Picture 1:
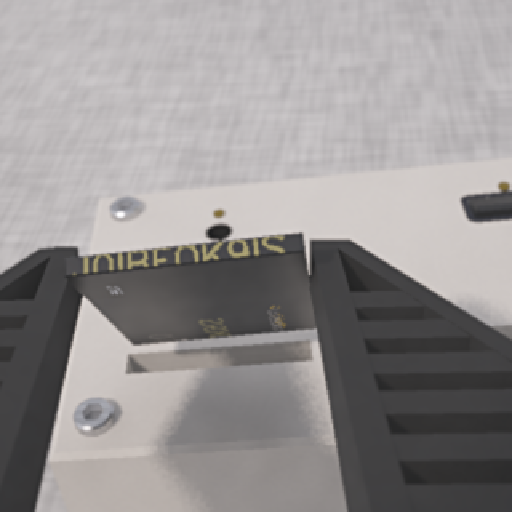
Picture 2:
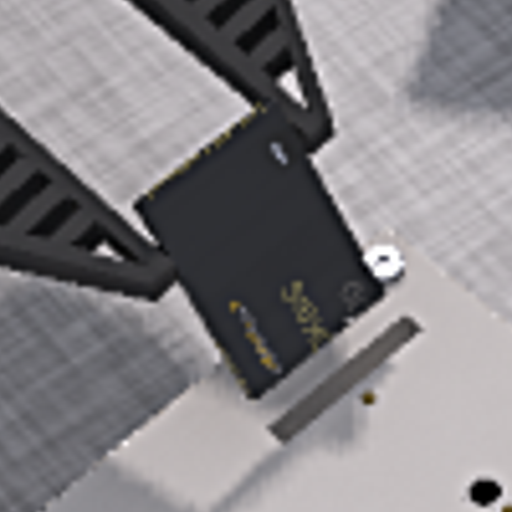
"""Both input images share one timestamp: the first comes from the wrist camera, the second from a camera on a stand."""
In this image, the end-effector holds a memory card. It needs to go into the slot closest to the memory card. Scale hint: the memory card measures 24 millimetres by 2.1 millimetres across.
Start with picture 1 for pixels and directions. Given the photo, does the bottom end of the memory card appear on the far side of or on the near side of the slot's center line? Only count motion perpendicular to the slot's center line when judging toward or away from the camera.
near side
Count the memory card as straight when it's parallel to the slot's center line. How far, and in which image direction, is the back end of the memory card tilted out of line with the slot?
5° to the left
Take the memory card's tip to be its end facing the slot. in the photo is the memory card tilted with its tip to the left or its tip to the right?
right
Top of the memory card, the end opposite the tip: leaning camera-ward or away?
Camera-ward
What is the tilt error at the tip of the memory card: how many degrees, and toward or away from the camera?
31° away from the camera
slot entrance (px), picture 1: [218, 357]
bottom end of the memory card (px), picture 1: [223, 329]
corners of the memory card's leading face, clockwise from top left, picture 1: [133, 330], [314, 313], [316, 329], [134, 346]
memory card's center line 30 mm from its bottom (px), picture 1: [185, 260]
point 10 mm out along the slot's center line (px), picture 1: [208, 304]
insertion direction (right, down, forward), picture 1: [0.16, 0.82, 0.56]
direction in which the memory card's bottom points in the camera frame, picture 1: [0.18, 0.40, 0.90]
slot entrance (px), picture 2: [345, 378]
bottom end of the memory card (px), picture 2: [318, 347]
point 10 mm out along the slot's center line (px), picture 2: [334, 335]
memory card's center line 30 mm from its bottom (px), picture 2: [211, 163]
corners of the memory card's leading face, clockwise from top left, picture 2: [247, 399], [380, 293], [388, 295], [255, 402]
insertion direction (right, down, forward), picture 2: [0.00, 0.47, 0.88]
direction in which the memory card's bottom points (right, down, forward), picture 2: [0.37, 0.72, 0.58]
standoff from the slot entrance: 7 mm
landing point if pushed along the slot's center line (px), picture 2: [326, 378]
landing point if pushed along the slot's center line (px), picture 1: [229, 367]
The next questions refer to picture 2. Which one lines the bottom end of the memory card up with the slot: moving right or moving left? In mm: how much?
right, 2 mm
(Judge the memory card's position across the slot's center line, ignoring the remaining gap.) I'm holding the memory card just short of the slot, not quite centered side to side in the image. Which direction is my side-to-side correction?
Rightward.
